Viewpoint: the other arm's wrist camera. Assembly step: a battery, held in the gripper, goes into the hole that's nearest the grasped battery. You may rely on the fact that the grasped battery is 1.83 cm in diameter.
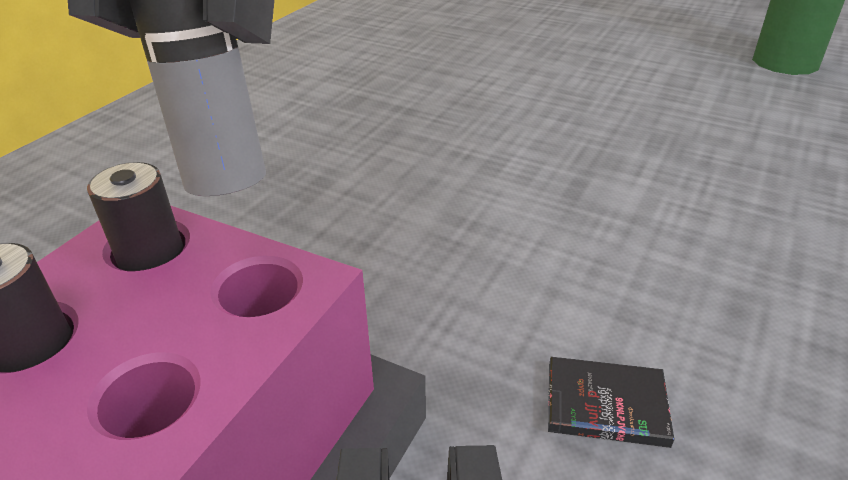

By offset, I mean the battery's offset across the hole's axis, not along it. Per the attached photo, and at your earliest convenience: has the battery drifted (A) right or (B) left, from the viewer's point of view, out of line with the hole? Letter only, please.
B

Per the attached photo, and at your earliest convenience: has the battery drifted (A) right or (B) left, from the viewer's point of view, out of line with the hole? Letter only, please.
B

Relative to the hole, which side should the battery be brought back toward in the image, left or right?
Right

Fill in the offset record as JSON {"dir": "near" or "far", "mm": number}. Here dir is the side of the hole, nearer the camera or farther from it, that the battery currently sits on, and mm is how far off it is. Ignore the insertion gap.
{"dir": "near", "mm": 1.3}

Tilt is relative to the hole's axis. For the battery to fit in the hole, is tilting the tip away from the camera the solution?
Yes
